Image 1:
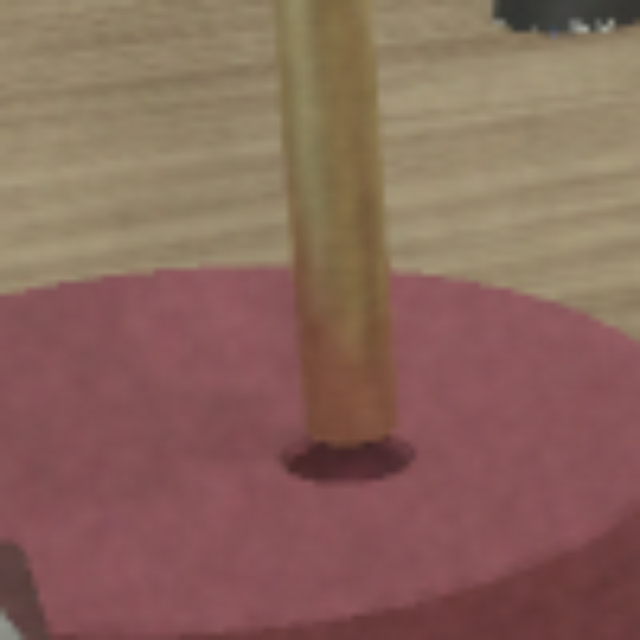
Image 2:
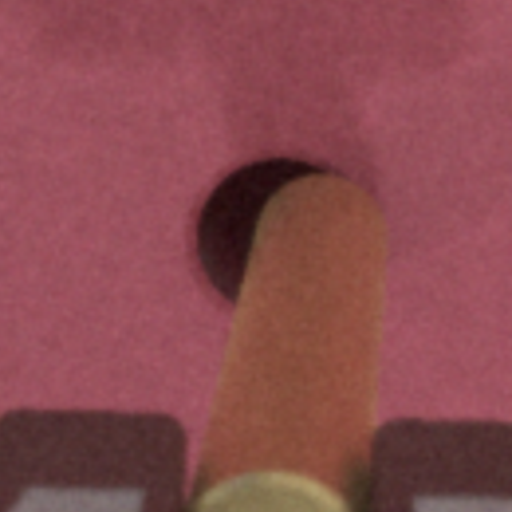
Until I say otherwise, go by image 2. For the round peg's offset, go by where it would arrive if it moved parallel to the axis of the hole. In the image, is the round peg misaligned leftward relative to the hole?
No
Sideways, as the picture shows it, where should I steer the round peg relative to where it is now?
Further left
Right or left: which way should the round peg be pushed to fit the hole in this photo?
It should be pushed to the left.
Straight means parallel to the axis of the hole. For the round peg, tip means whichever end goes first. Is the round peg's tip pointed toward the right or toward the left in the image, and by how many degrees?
Toward the right, 2.7°
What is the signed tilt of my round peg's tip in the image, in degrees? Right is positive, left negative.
2.7°
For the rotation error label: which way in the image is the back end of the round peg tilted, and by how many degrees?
Left, 2.7°
